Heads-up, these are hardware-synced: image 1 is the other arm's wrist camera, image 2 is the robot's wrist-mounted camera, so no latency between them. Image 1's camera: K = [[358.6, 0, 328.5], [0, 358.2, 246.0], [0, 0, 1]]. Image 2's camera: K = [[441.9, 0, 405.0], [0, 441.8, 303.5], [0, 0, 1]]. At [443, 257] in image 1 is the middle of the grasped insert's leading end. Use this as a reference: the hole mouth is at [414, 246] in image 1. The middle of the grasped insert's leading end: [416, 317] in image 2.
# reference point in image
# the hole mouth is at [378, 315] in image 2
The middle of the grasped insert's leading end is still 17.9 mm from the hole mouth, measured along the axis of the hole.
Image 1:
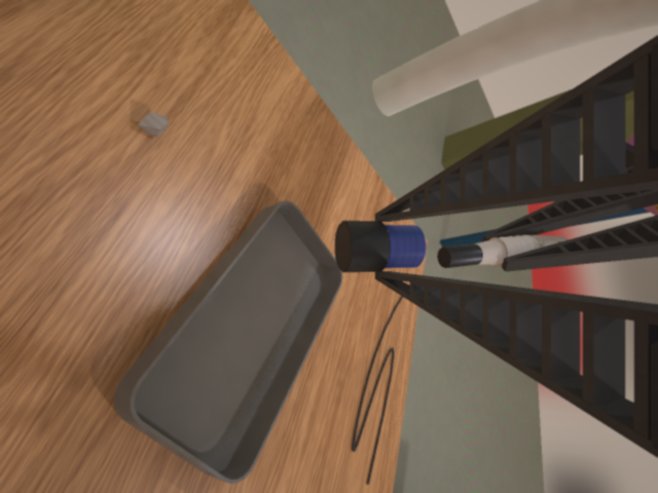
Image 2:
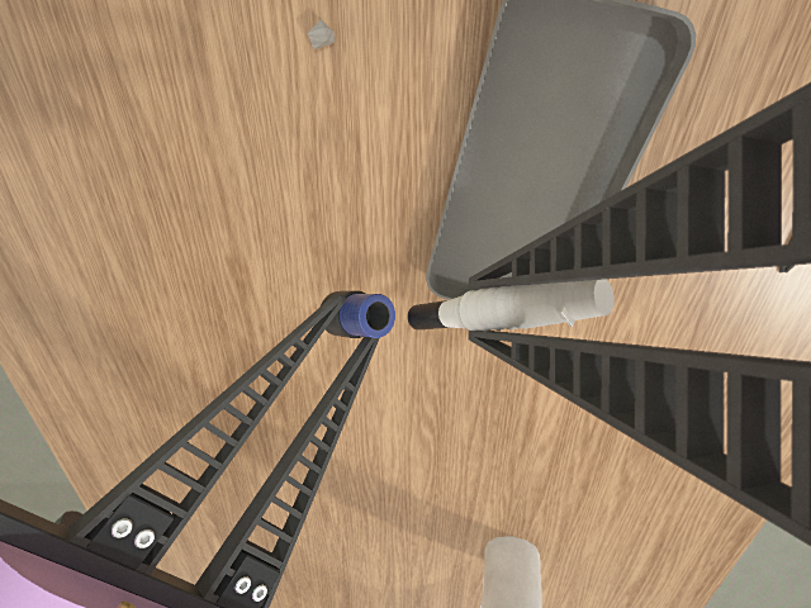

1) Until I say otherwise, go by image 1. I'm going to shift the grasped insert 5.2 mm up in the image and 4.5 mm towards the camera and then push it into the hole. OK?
No. Tilt the grasped insert's back end 4.4 deg down in the image and 4.5 deg towards the camera, pivoting on its tip. Then make that move, and push it straight in.
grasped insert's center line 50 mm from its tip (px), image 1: [521, 249]
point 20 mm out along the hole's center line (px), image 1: [453, 246]
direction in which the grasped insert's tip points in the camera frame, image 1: [-0.93, 0.07, -0.36]
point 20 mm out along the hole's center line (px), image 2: [406, 317]
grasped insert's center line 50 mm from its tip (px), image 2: [515, 306]
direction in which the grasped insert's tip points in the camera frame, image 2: [-0.60, 0.09, 0.79]
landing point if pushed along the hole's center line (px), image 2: [391, 315]
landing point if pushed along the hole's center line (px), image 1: [409, 257]
